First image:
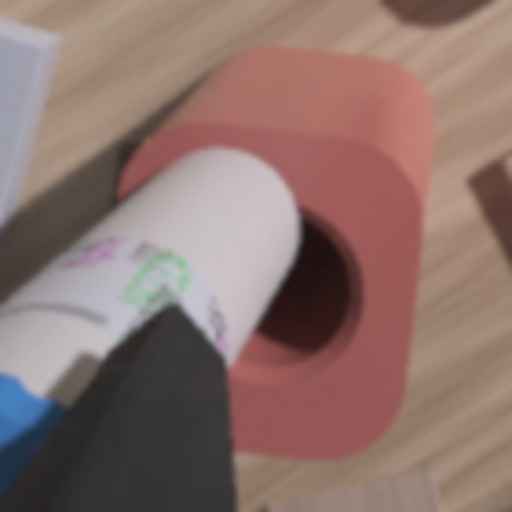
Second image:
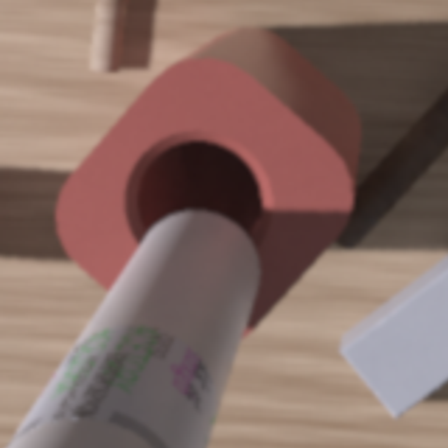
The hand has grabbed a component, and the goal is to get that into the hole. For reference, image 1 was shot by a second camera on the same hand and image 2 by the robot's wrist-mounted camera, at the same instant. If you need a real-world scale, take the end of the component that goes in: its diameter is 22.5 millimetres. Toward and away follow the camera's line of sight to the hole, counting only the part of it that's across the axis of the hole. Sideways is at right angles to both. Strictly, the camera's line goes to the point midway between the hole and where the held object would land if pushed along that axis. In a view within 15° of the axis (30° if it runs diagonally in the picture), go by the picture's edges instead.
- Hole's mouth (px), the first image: (269, 293)
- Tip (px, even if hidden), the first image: (220, 226)
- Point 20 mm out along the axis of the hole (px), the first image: (252, 335)
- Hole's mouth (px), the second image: (198, 204)
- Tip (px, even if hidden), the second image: (198, 269)
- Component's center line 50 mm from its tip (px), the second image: (151, 369)
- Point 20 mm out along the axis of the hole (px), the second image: (181, 228)
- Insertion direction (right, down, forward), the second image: [0.01, -0.19, 0.98]
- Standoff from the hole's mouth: 1 mm
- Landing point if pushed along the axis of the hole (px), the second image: (199, 268)
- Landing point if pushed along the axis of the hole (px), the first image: (220, 225)

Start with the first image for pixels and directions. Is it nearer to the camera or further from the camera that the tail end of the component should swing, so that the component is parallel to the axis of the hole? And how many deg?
Further, 1°

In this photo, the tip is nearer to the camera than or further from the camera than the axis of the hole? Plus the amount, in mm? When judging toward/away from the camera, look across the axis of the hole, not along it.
Nearer, 6 mm

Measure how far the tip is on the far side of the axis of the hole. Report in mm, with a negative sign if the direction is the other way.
-6

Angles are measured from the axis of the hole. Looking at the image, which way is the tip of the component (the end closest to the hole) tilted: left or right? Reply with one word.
right
